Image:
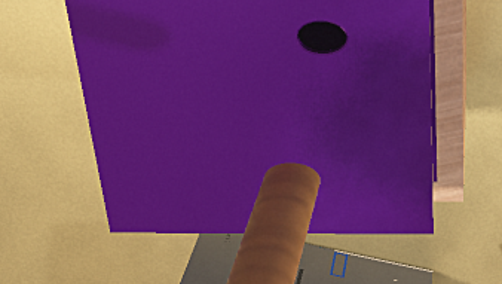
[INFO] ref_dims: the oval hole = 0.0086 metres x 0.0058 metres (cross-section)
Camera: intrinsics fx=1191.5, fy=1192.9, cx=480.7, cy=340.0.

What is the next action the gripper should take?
Shift the held piece 2 mm left and 6 mm toward the camera. Then guide it straight in.

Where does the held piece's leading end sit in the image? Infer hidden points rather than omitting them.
(292, 179)

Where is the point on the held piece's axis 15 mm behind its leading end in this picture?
(277, 227)

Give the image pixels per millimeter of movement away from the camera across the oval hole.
5.5

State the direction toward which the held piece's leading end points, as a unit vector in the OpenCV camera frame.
[0.00, -0.54, 0.84]

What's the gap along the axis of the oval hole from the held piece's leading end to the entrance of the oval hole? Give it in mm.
42 mm

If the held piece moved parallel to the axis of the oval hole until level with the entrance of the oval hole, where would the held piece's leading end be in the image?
(323, 70)

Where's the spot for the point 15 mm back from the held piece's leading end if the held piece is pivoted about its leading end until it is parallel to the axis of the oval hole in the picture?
(277, 230)

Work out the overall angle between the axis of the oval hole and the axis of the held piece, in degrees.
1.6
